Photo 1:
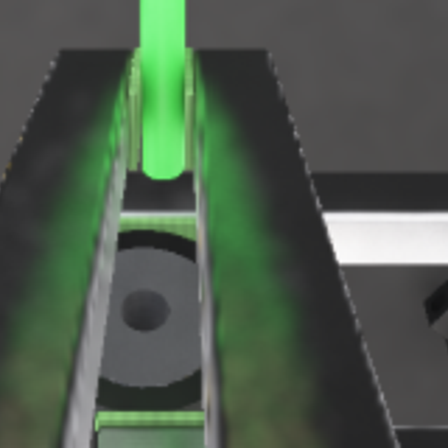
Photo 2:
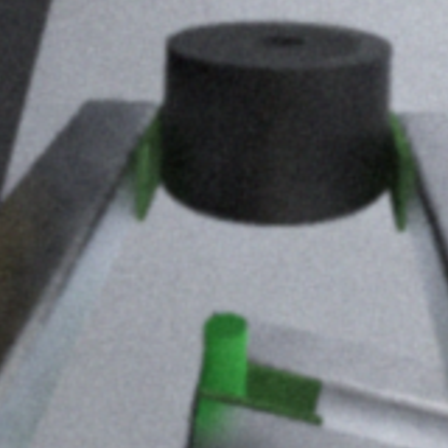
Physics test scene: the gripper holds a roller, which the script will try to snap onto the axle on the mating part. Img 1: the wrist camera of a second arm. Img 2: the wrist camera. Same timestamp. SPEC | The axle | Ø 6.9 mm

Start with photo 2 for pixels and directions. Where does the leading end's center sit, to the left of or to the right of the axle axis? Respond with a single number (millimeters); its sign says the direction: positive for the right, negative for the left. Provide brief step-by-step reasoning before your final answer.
Leading end at [274, 180], axle at [225, 325]
Gap along the axis ≈ 21.7 mm
Pushed straight on, it lands at [268, 315]
Its miss has a component of 42.6 px to the right
Scale that way ≈ 6.34 px/mm
Offset = 42.6 / 6.34 = 6.7 mm
=> 6.7
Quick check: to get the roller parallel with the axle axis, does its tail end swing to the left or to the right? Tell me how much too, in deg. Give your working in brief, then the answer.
Leading end at [274, 180]
20 mm back along its center line: [279, 53]
If it were straight, that would be at [280, 55]
The difference has a component of 1.0 px to the left
At about 6.22 px/mm, that's 1.0 / 6.22 = 0.2 mm
Its tail end leans asin(0.2 / 20) = 1° that way, so its leading end points to the right
=> Right, 1 deg
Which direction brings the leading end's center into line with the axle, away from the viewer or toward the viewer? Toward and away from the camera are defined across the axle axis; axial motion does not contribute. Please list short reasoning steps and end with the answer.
Photo 2: leading end at [274, 180], axle at [225, 325]
Photo 1: leading end at [144, 310], axle at [163, 165]
Let g be the gap along the axis, d the offset away from photo 2's camera, and s the offset to the right in photo 2
s ≈ 6.7 mm
In photo 2 it looks 19.9 mm out along the axis: 0.86 g + 0.51 d - 0.01 s = 19.9
In photo 1 it looks -3.1 mm across the axis (right is positive): -1.0 d - 0.07 s = -3.1
Solving: g = 21.7 mm, d = 2.6 mm
=> Toward
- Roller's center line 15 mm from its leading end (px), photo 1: [141, 385]
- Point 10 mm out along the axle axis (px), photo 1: [163, 218]
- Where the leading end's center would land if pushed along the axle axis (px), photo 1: [143, 193]
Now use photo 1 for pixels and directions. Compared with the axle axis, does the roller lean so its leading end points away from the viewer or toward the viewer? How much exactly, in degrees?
Toward, 1 deg
